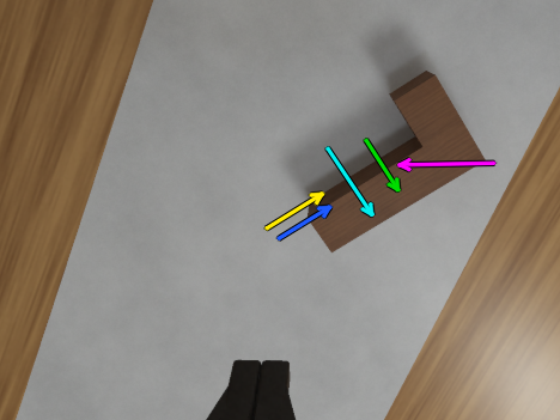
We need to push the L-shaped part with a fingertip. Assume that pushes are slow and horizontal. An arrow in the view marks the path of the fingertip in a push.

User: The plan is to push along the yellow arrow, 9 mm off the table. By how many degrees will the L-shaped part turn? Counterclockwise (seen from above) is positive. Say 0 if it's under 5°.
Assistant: 0
